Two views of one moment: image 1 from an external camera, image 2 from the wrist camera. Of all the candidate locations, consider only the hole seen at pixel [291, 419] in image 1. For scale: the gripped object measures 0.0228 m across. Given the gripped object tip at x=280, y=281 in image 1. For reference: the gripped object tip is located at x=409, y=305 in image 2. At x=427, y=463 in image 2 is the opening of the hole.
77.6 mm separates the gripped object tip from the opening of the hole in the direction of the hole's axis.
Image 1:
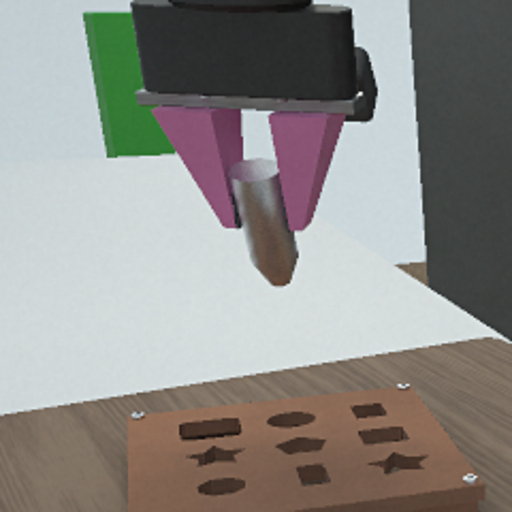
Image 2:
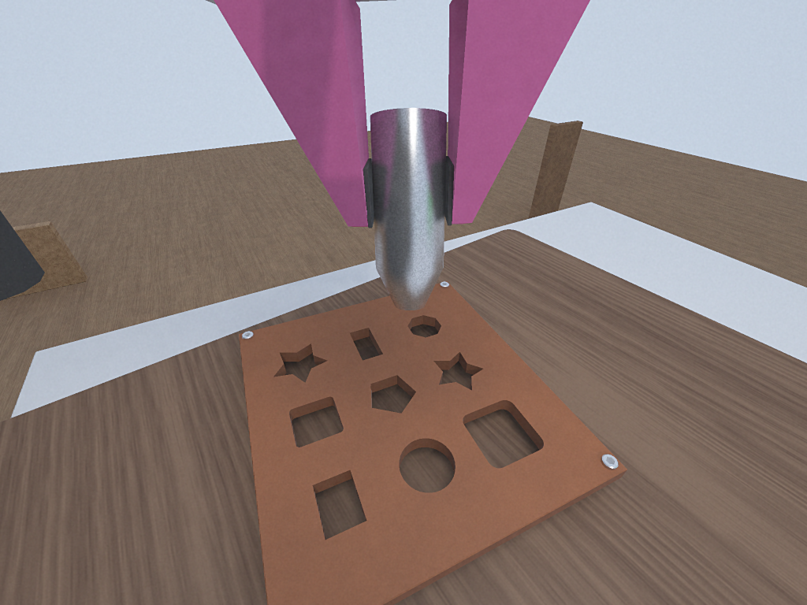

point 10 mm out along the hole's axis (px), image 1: x=289, y=401
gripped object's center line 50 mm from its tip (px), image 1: x=258, y=188
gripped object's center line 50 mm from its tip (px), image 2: x=408, y=150
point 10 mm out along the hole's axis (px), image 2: x=428, y=452
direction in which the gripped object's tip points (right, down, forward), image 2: [0.01, 0.95, 0.31]
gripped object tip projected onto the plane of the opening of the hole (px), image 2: x=407, y=431
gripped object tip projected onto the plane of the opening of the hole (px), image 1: x=298, y=430
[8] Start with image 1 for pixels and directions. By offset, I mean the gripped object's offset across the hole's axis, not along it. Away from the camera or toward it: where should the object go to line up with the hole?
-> Away from it
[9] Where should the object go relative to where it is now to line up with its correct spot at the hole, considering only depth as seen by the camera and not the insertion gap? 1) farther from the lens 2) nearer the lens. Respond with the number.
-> 1
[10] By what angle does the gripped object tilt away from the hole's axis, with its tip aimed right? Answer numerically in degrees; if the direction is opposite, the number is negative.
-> 6
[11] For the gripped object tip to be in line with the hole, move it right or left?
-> left
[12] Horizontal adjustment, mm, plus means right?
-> -2.8 mm
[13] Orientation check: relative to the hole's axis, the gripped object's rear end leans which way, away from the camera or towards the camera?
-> towards
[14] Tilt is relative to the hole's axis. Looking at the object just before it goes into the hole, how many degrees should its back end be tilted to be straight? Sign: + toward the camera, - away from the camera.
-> -19°
